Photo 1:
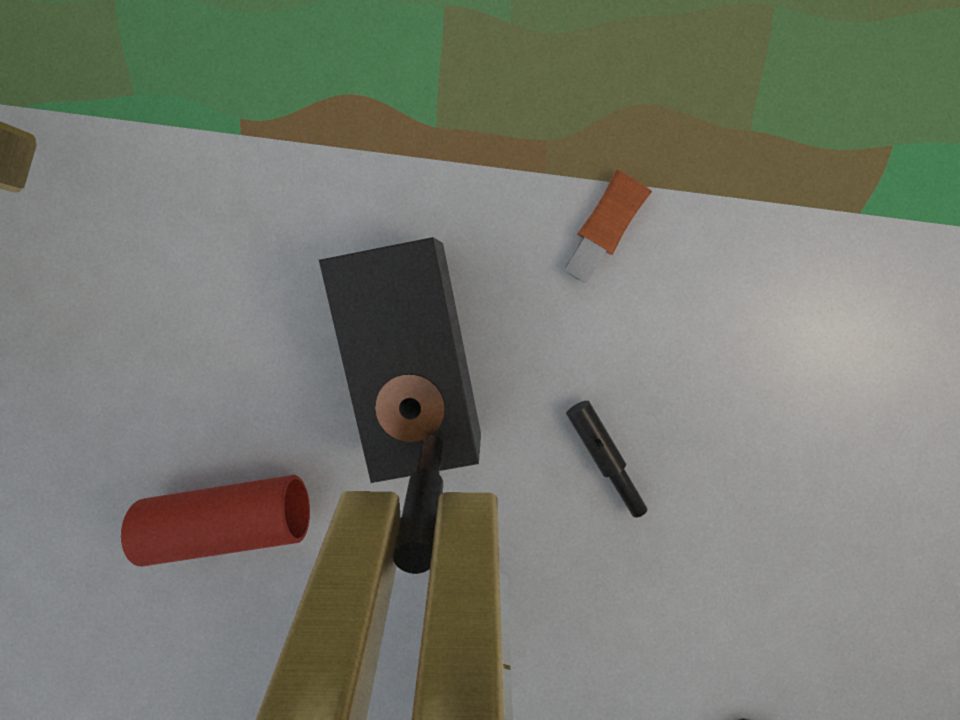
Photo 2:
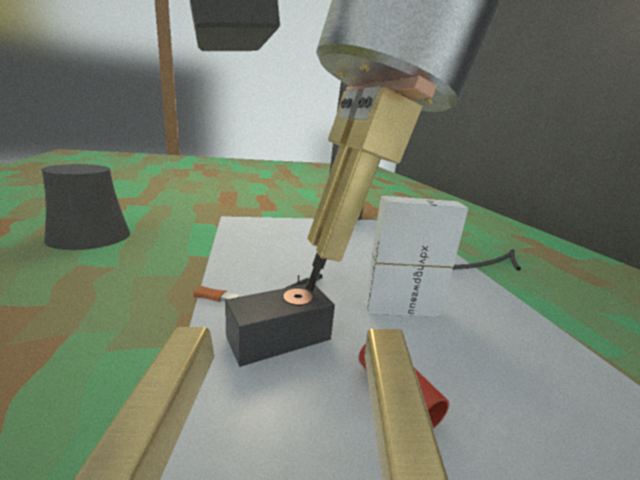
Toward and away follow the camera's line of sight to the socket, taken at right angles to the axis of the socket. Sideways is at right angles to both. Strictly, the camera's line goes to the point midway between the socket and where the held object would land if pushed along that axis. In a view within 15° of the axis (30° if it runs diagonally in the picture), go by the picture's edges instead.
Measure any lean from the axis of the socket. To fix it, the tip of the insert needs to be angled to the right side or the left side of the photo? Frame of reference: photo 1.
It needs to be angled to the right side.

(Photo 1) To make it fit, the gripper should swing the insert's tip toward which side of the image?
Right

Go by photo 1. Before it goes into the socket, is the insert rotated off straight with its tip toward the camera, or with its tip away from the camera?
It's rotated with its tip toward the camera.

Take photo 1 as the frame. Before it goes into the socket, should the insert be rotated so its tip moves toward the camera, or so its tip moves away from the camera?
It should be rotated so its tip moves away from the camera.

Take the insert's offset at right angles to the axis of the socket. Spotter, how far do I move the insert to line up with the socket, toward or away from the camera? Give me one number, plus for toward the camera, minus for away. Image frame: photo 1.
+5.9 mm

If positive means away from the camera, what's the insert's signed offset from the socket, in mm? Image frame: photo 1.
+5.9 mm

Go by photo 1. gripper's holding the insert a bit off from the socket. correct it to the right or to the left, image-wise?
to the left
